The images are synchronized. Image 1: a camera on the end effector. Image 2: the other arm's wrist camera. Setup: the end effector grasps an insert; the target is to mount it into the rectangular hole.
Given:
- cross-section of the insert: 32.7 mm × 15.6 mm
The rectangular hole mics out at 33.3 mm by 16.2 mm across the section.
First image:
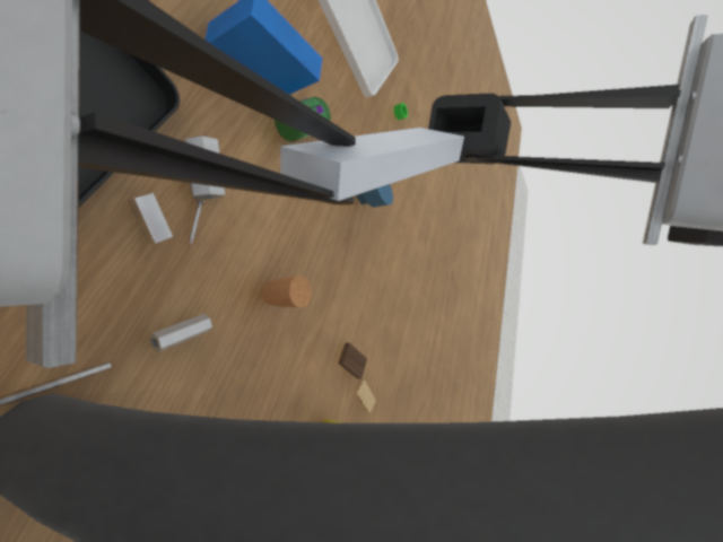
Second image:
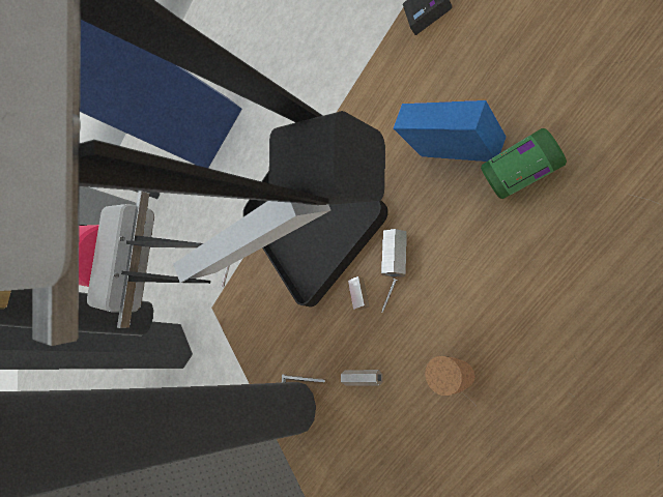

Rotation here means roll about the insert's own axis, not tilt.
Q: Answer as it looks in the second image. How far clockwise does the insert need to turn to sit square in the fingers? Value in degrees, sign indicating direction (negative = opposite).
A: 19
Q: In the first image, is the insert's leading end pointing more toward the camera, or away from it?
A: Away
